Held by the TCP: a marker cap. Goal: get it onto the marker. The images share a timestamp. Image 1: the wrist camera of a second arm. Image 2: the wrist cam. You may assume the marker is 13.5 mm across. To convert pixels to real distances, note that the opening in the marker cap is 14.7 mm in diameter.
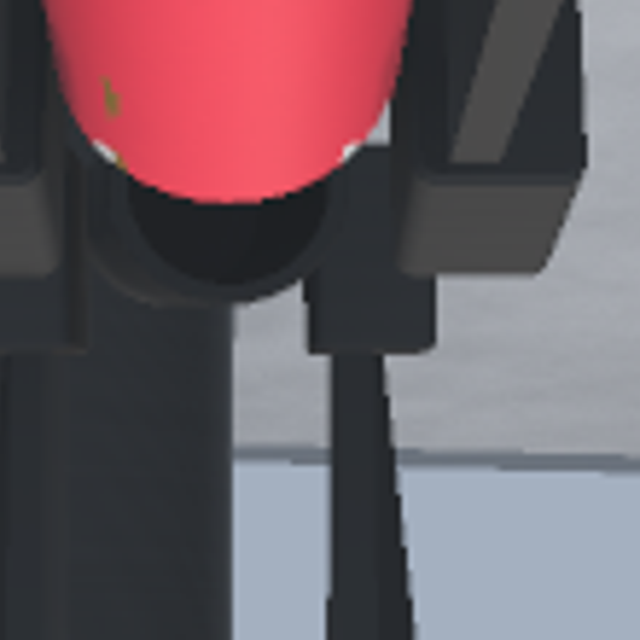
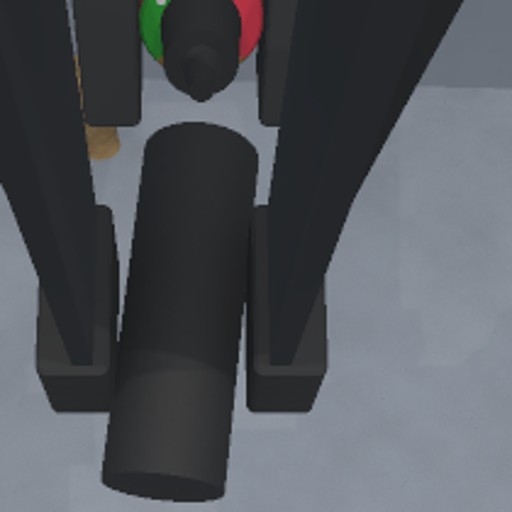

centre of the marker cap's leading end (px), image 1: [228, 182]
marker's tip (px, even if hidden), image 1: [228, 146]
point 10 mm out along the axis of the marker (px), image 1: [228, 199]
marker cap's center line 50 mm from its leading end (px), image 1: [173, 212]
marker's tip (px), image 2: [201, 91]
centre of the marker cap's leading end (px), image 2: [201, 154]
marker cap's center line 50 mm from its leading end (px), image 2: [164, 470]
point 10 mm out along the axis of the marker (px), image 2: [201, 134]
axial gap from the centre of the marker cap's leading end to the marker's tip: 12 mm
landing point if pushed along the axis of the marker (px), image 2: [201, 102]
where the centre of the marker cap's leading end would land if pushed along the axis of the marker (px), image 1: [228, 117]
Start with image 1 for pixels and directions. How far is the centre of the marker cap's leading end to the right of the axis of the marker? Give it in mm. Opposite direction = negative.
0
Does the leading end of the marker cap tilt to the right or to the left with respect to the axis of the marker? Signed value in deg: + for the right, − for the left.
5.9
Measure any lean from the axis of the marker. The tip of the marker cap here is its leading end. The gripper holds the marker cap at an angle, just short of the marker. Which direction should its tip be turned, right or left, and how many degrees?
Left, 5.9 degrees
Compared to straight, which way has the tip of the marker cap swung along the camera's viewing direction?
Toward the camera
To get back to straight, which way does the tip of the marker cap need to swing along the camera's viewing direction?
Away from the camera
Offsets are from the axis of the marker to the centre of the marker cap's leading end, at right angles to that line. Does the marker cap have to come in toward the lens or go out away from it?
in
